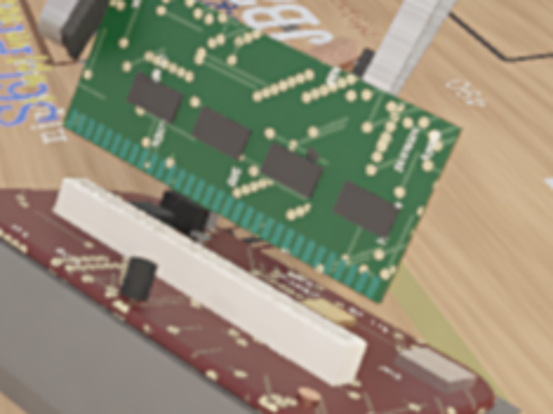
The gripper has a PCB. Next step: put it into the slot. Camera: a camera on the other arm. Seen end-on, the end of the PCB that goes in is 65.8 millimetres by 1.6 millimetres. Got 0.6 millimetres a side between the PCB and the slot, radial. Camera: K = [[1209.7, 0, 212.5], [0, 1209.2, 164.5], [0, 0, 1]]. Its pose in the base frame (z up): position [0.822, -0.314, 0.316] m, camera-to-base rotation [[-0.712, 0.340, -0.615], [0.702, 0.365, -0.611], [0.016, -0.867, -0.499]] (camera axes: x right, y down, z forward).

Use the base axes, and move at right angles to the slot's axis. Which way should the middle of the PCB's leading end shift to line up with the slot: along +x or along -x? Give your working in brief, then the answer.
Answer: Move right ≈ 0.7 mm, along [-0.56, 0.79, -0.25]
Move farther from the camera ≈ 5.7 mm, along [-0.72, -0.62, -0.32]
x: 0.7 × -0.56 + 5.7 × -0.72 = -4.5 mm
Answer: -x
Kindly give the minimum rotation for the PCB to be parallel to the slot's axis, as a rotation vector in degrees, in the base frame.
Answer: [4, 2, 2]
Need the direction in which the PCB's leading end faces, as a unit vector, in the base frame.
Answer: [0.44, -0.07, -0.90]
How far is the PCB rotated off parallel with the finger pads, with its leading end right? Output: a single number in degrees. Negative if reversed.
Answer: 2
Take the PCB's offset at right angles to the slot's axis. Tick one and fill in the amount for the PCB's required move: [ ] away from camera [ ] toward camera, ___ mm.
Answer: Away from camera, 5.7 mm
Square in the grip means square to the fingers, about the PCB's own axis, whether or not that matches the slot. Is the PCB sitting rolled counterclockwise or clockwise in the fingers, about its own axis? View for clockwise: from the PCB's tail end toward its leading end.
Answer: Clockwise
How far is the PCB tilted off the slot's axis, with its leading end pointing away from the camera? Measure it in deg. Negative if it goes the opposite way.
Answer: 1
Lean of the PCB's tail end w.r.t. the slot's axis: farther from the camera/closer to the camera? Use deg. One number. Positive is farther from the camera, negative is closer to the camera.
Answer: -1
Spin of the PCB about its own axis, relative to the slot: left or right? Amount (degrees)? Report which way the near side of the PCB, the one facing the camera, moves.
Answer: Right, 13 degrees
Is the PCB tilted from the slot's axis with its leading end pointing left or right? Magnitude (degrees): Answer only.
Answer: Left, 5 degrees
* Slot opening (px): (201, 252)
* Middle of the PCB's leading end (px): (211, 209)
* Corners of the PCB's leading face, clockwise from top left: (65, 129), (70, 129), (375, 300), (371, 302)
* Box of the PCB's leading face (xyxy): [65, 129, 375, 302]
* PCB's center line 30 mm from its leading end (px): (280, 44)
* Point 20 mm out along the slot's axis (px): (236, 144)
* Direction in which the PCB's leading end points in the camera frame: [-0.38, 0.90, 0.22]
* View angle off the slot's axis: 74 degrees
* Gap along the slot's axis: 9.1 mm
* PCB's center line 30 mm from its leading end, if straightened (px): (266, 38)
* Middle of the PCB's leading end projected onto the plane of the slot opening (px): (194, 259)
